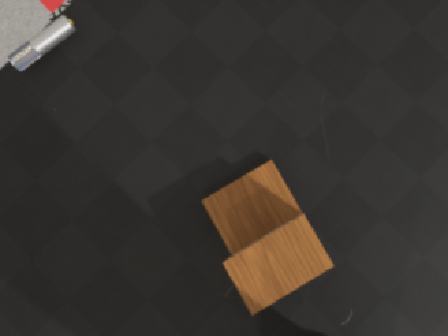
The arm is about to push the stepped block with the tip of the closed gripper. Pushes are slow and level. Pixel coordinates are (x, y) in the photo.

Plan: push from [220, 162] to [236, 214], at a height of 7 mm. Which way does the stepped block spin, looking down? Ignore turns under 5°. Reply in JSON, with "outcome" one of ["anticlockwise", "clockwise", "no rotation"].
{"outcome": "anticlockwise"}
